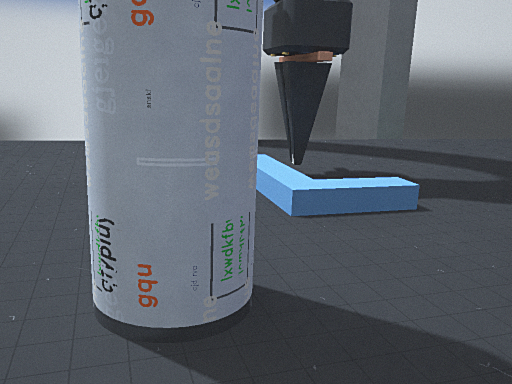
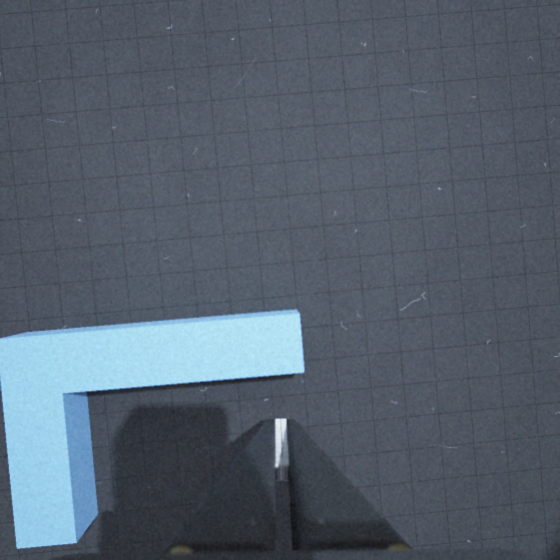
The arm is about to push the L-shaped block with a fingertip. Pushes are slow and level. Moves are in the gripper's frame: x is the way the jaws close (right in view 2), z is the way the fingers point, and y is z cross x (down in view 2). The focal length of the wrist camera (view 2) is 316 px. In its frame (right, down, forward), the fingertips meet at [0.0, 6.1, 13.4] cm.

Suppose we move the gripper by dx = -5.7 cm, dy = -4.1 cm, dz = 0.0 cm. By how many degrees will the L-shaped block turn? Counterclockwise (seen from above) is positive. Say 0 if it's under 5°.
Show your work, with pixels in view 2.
The push goes from [280, 424] to [145, 328].
In view 2, it goes mostly left.
The center of mass is at [123, 387].
The push's line passes above the center of mass.
Pushing left, above the center of mass, turns it counterclockwise.
Answer: 26

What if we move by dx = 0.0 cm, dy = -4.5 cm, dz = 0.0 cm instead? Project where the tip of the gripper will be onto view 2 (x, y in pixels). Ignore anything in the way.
[280, 319]

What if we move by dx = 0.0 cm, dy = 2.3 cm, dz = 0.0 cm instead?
[280, 477]

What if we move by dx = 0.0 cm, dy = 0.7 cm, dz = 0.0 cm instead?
[280, 440]
